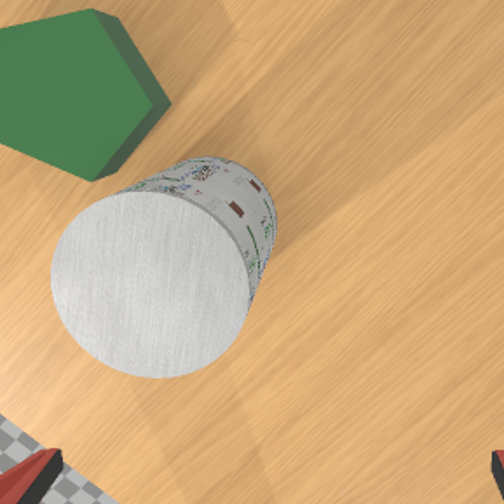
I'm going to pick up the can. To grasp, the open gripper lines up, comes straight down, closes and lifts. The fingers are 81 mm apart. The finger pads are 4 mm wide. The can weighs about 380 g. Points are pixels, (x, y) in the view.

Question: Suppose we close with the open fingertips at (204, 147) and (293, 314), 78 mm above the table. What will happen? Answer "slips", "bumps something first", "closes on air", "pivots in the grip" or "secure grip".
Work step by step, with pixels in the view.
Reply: Way in: clear.
The fingers overlap it by 32 mm from their tips.
They meet a corner or a slope.
That's too steep for friction to hold.
Answer: slips
